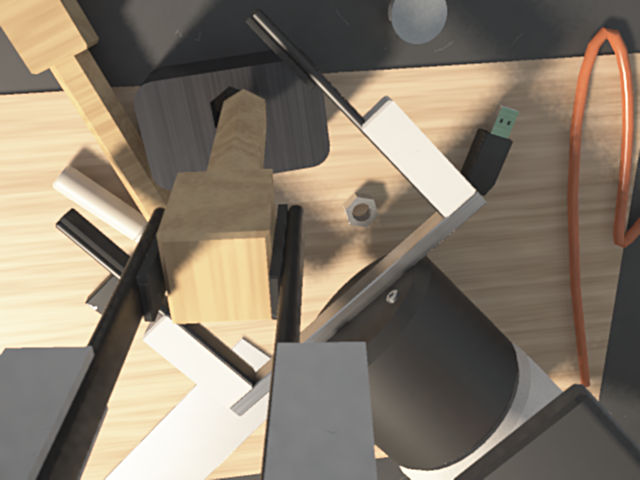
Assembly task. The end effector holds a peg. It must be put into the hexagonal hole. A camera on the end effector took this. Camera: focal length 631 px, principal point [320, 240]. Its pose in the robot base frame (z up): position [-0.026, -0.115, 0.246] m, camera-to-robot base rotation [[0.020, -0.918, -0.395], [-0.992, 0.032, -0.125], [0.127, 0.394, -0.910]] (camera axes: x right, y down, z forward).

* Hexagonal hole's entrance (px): [234, 111]
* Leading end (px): [245, 111]
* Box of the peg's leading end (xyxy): [224, 90, 266, 132]
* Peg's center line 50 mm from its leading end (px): [235, 178]
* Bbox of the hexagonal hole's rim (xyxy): [210, 87, 257, 135]
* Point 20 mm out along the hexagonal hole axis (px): [234, 124]
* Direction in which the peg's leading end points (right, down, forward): [-0.05, -0.52, 0.85]
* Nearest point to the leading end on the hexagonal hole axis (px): [234, 118]
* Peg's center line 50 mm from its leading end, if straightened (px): [249, 152]
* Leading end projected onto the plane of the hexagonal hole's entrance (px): [244, 105]

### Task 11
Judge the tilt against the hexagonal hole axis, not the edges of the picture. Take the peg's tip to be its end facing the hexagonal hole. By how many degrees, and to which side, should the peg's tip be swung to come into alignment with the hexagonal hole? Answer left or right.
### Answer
5 degrees, left

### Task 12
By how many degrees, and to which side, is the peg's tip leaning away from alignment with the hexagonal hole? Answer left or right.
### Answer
5 degrees, right

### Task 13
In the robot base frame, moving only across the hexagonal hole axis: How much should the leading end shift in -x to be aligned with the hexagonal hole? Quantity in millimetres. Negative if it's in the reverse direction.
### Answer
2

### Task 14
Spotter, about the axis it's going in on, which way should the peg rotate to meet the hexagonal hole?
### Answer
Counterclockwise

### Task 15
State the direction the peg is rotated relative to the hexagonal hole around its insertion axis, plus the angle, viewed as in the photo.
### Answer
clockwise, 6°

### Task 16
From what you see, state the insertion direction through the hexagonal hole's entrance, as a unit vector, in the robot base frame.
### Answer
[0.00, 0.00, -1.00]

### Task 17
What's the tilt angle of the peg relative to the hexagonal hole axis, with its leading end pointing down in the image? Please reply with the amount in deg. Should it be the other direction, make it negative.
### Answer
-8

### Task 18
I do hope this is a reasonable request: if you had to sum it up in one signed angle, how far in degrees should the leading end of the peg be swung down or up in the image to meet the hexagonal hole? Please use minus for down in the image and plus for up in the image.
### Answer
-8°

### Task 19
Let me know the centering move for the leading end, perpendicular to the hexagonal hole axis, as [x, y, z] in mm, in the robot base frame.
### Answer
[-2.1, 3.7, 0.0]

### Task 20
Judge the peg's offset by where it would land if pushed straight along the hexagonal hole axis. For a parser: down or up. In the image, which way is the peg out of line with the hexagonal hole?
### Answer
up

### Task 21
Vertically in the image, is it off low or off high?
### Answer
High

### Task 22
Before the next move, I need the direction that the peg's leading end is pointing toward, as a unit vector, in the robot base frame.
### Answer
[0.14, -0.08, -0.99]
